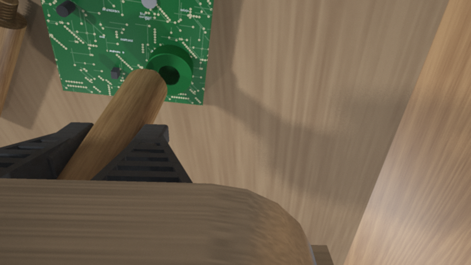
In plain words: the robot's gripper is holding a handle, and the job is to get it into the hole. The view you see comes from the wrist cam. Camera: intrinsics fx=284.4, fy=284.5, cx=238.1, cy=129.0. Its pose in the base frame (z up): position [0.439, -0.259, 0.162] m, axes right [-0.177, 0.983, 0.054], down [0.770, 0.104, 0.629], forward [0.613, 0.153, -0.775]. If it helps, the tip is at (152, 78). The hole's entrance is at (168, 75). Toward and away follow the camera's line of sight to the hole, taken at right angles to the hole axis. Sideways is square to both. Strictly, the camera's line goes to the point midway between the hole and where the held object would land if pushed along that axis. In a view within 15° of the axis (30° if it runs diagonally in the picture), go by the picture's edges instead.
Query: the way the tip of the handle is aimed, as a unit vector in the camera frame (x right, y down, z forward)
[0.01, -0.59, 0.81]

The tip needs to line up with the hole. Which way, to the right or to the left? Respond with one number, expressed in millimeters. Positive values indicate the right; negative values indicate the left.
+7.4

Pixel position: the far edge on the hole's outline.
(165, 84)

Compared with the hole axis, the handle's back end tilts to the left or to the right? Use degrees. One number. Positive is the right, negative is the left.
-4.5

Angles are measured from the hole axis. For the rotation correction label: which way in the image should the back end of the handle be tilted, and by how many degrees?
Right, 4.5°

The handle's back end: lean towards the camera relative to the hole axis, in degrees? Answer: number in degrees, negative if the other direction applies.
+0.9

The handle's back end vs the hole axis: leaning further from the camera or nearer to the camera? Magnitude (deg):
nearer, 0.9°

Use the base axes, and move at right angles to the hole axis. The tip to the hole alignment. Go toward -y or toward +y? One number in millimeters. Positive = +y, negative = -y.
+7.9

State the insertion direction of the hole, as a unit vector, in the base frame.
[0.00, 0.00, -1.00]

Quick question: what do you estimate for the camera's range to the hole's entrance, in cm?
15.7 cm

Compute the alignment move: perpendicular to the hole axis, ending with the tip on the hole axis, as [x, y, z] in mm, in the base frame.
[-1.0, 7.9, 0.0]

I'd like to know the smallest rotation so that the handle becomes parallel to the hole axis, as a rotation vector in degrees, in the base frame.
[-4, 2, 0]

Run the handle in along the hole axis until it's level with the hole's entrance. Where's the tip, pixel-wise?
(153, 75)

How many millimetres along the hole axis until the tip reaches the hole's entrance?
2.9 mm

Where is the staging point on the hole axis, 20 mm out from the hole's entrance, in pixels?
(162, 96)

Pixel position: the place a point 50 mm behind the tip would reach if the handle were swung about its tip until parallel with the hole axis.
(128, 142)

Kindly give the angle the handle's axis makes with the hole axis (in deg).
4.6°
